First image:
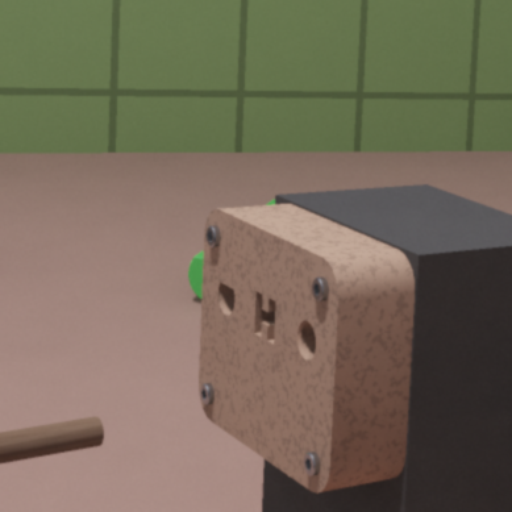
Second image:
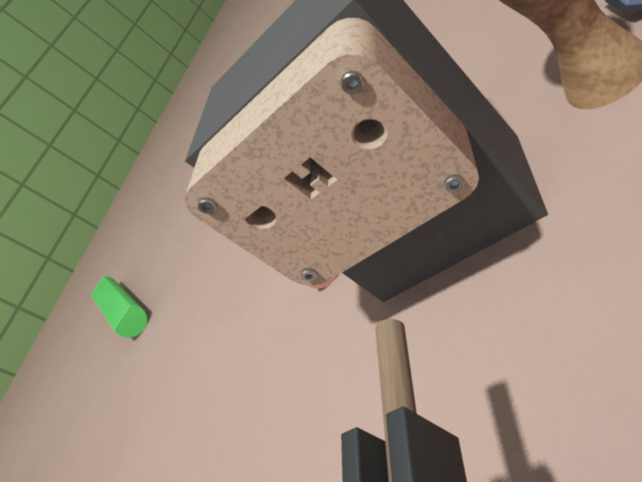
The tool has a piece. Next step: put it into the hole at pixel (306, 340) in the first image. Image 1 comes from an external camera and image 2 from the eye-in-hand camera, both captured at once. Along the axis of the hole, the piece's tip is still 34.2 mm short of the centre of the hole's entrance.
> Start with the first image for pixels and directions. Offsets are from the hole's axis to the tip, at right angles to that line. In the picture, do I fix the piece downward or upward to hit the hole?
Fix it upward in the picture.

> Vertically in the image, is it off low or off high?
Low
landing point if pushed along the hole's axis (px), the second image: (381, 197)
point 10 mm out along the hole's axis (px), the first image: (254, 347)
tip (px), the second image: (390, 328)
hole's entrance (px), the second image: (369, 134)

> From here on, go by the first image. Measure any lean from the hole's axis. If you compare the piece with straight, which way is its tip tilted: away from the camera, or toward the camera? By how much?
Away from the camera, 2.6 degrees

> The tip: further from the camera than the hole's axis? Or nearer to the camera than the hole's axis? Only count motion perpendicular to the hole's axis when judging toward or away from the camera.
further

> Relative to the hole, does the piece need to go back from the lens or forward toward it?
Forward toward the lens, 13.1 mm.
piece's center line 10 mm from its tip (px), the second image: (395, 379)
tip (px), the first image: (97, 431)
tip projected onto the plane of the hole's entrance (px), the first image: (280, 402)

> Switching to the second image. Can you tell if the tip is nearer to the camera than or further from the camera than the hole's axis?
further

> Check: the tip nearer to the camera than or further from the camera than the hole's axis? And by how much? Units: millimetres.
16.7 mm further
